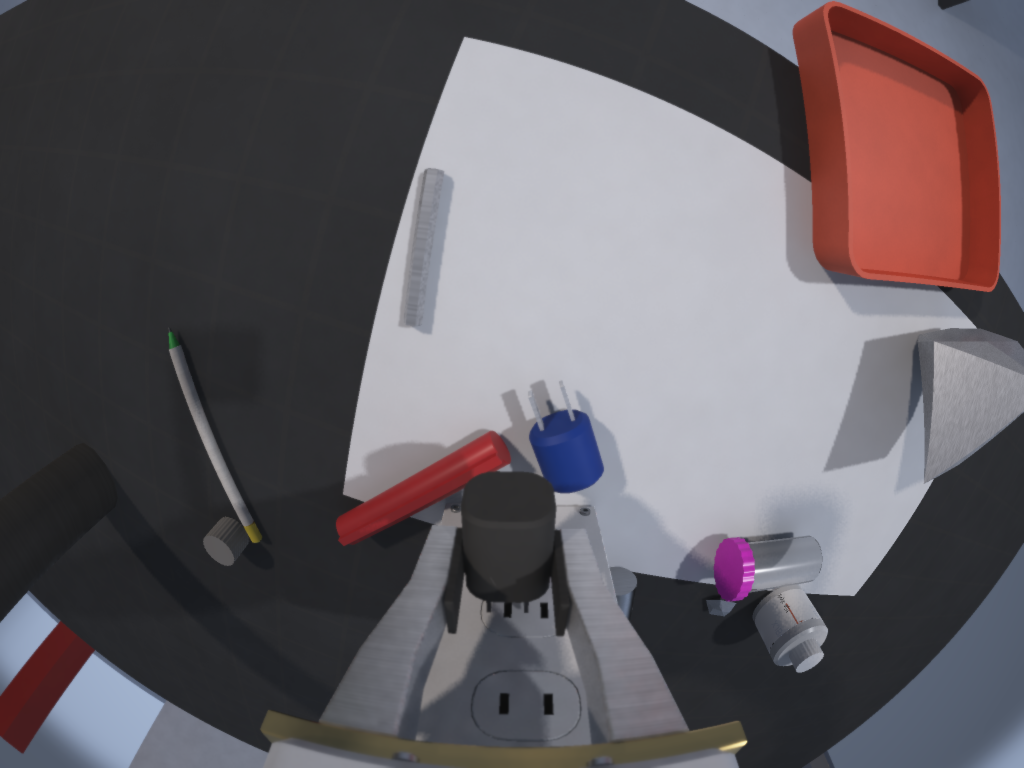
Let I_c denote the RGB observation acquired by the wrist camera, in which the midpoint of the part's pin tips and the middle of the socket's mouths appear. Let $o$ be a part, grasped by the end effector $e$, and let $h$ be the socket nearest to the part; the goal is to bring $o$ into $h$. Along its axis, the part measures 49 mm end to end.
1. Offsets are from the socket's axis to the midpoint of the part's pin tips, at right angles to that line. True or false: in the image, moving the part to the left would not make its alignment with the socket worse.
False
